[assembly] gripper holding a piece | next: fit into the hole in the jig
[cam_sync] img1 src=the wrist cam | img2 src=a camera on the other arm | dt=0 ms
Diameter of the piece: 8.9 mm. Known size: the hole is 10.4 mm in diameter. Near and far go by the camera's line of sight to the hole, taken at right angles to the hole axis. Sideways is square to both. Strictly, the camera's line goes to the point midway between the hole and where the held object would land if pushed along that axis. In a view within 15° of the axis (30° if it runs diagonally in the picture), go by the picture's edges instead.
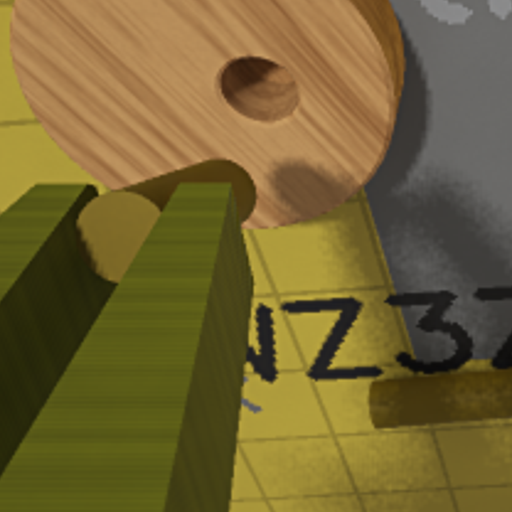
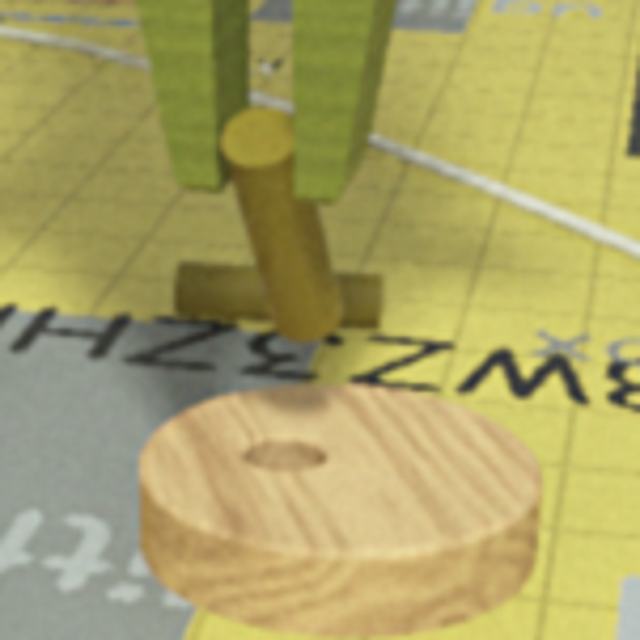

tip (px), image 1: [220, 194]
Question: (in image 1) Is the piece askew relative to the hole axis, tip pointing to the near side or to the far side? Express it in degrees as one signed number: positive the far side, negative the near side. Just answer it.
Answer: +30.4
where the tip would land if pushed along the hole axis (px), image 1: [252, 110]
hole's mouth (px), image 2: [285, 452]
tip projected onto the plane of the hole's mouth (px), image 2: [302, 445]
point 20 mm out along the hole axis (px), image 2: [289, 304]
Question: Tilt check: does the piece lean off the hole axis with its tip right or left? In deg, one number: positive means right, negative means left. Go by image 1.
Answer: +12.0
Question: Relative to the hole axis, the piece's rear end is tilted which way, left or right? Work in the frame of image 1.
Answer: left
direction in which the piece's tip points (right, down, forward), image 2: [0.20, 0.58, 0.79]
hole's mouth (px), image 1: [258, 92]
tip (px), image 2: [307, 314]
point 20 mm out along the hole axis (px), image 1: [222, 187]
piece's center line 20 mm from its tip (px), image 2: [279, 209]
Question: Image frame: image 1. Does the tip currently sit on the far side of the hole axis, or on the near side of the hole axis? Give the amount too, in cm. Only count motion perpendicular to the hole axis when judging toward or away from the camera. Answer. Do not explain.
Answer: 0.32 cm to the far side
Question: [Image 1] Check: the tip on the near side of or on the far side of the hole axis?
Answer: far side
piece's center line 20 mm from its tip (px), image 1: [166, 218]
